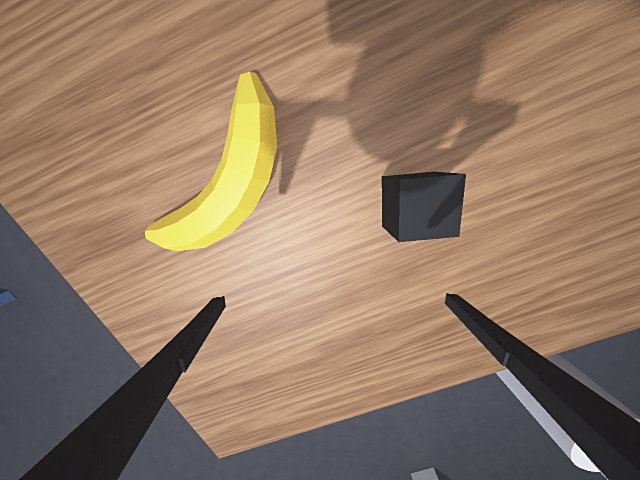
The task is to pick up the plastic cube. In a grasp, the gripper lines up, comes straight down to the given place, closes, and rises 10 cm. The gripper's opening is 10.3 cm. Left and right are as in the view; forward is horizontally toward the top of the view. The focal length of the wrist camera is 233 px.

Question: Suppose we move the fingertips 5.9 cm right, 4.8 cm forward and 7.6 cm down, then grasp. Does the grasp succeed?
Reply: Yes.

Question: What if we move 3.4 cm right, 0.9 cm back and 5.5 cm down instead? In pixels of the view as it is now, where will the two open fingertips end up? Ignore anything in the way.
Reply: (304, 266) and (448, 265)

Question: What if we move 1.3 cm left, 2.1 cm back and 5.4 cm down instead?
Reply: (237, 284) and (381, 282)

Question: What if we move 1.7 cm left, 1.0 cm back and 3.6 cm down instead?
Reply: (220, 282) and (385, 280)

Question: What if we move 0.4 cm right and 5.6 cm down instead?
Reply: (259, 254) and (408, 253)
